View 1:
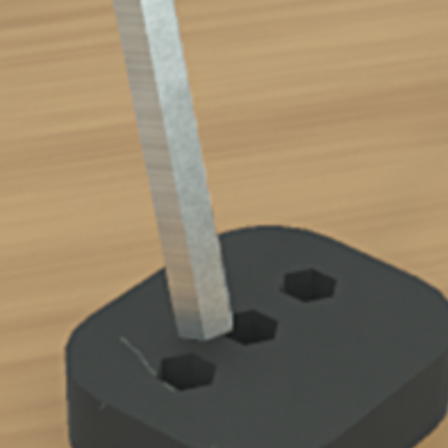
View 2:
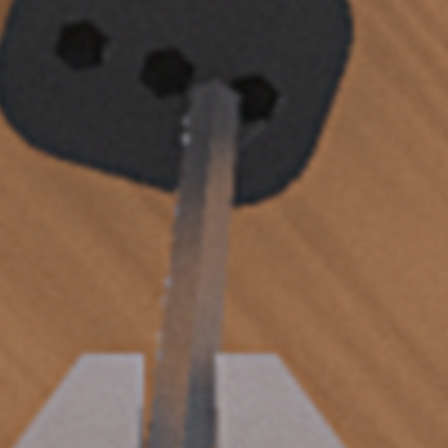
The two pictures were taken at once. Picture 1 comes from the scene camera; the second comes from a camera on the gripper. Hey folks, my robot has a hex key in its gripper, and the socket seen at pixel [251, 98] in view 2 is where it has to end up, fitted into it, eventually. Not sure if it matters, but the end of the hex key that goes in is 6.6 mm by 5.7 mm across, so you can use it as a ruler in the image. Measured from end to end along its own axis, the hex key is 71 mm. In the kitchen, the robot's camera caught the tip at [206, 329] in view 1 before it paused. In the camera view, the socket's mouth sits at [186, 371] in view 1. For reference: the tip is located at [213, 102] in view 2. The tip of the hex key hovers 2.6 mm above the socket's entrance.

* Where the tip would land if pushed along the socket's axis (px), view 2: [213, 95]
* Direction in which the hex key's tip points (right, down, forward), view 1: [0.12, 0.83, 0.55]
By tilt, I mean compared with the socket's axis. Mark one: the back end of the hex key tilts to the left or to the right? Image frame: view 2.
left
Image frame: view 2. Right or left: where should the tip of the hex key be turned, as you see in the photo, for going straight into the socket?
left
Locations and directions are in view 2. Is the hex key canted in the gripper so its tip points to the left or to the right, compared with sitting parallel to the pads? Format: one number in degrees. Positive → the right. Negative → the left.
4
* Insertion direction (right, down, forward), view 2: [0.00, -0.27, 0.96]
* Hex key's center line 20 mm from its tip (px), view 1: [173, 156]
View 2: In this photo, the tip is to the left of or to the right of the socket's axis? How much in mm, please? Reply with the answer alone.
Left, 4.6 mm
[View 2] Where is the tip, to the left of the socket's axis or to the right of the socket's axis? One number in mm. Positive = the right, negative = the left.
-4.6
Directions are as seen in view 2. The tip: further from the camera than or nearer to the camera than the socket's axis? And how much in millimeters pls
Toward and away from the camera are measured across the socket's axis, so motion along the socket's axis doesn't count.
Nearer, 0.9 mm
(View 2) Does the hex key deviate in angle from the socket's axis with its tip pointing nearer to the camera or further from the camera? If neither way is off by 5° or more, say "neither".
Nearer
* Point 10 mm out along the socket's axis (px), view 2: [255, 125]
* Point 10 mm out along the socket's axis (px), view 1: [186, 294]
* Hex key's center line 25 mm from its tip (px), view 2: [201, 220]
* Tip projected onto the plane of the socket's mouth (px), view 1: [206, 349]
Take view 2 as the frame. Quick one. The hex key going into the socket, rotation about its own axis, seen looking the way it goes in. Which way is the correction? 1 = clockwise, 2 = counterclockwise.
1
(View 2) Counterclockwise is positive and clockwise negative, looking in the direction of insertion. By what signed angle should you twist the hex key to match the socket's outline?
-10°
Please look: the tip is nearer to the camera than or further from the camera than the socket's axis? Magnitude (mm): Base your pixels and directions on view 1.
Further, 4.2 mm
